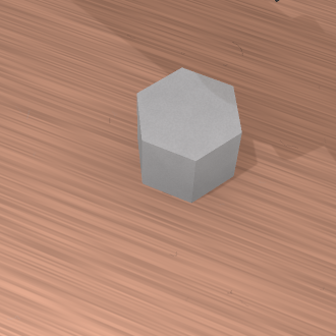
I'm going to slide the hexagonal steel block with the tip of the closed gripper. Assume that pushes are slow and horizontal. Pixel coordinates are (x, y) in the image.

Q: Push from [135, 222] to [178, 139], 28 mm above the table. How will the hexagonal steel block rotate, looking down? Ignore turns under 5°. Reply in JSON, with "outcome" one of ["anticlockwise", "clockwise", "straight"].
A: {"outcome": "straight"}
